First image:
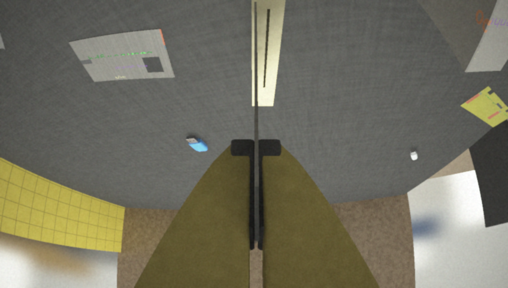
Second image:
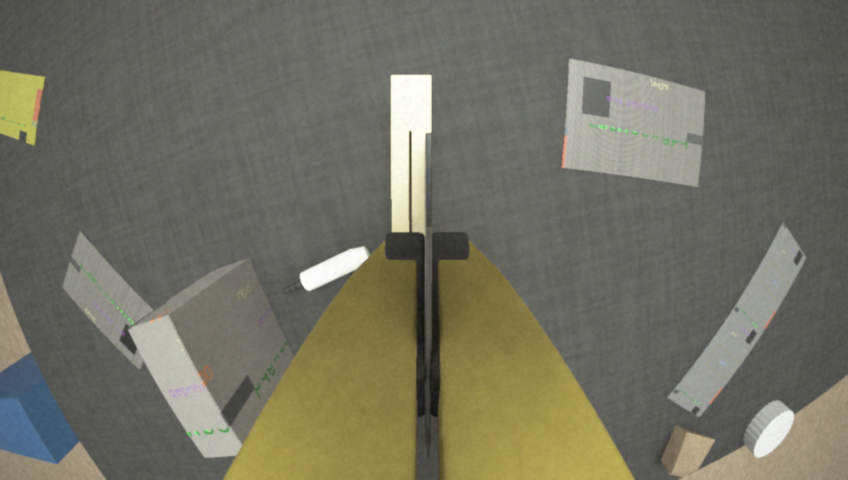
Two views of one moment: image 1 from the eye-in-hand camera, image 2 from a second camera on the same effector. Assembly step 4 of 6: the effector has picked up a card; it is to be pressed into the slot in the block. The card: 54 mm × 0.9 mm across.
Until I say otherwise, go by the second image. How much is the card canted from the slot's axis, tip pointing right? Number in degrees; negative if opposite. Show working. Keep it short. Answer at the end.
Tip at (425,218)
50 mm back along its center line: (426,257)
If it were straight, that would be at (426,257)
The difference has a component of 0.0 px left
At about 4.33 px/mm, that's 0.0 / 4.33 = 0.0 mm
Its tail end leans asin(0.0 / 50) = 0° that way
So: 0
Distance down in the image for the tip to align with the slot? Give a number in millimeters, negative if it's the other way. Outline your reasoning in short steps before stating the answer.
Tip at (425,218), slot at (410,207)
Gap along the axis ≈ 0.2 mm
Pushed straight in, it lands at (425,218)
Its miss has a component of 11.0 px down in the image
Scale that way ≈ 2.78 px/mm
Offset = 11.0 / 2.78 = 4.0 mm
So: -4.0
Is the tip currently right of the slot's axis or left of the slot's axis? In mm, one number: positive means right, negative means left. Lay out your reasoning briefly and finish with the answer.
Tip at (425,218), slot at (410,207)
Gap along the axis ≈ 0.2 mm
Pushed straight in, it lands at (425,218)
Its miss has a component of 15.3 px right
Scale that way ≈ 2.83 px/mm
Offset = 15.3 / 2.83 = 5.4 mm
So: 5.4
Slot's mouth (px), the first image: (266,54)
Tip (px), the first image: (255,48)
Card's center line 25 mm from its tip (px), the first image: (255,88)
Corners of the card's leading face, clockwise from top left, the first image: (254,4), (256,4), (255,81), (254,81)
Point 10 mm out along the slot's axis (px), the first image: (266,68)
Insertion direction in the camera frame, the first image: [0.00, -0.91, 0.42]
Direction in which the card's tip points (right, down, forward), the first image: [0.00, -0.91, 0.42]
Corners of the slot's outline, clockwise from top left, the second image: (408,133), (412,133), (412,277), (409,277)
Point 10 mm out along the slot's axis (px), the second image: (409,212)
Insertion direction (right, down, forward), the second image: [0.00, -0.23, 0.97]
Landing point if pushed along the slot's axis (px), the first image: (255,48)
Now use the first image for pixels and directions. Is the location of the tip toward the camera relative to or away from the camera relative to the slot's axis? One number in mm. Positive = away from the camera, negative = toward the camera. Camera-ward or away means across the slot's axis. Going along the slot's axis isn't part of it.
-4.2
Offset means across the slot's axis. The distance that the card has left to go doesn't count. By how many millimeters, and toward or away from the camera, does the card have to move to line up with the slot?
4.2 mm away from the camera.
